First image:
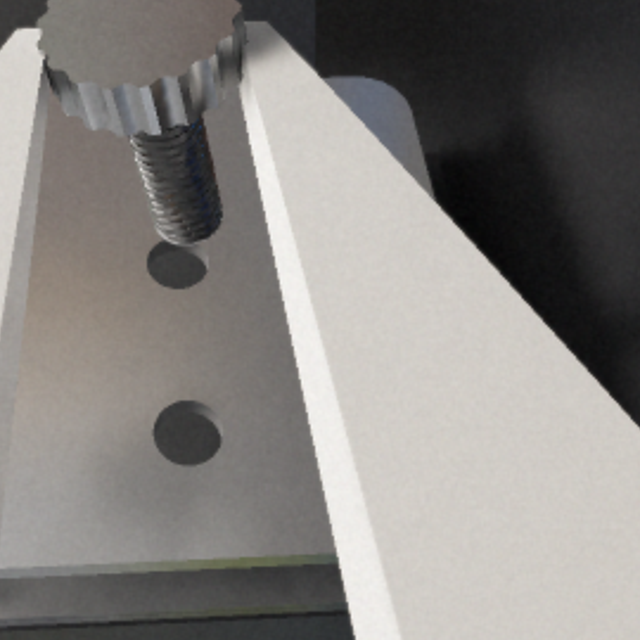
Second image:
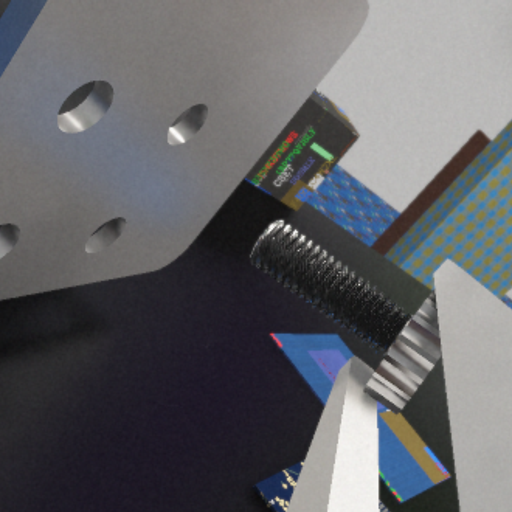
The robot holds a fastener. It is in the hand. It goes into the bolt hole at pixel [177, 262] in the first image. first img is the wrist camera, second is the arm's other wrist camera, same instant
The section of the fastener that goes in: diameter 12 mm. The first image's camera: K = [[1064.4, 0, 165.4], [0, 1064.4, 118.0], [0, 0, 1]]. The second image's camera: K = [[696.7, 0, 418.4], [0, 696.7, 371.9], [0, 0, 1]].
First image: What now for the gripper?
Swing the fastener's back end 10° right, pivoting on its leading end. Move the fastener 1.9 mm left and 15.9 mm away from the camera. Then push it straight in.
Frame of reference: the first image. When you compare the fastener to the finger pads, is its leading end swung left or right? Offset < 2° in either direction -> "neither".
Right
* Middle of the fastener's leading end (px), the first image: (189, 219)
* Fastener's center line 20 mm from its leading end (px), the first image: (168, 139)
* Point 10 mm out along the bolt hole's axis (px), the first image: (178, 233)
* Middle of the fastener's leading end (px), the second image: (265, 241)
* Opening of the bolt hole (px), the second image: (188, 124)
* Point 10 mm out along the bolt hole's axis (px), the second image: (217, 155)
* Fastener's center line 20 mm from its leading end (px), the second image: (340, 294)
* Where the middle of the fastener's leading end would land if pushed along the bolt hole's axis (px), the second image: (147, 121)
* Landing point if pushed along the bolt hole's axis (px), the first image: (186, 331)
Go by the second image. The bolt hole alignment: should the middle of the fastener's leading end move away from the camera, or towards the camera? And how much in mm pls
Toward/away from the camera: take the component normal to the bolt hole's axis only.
14.8 mm away
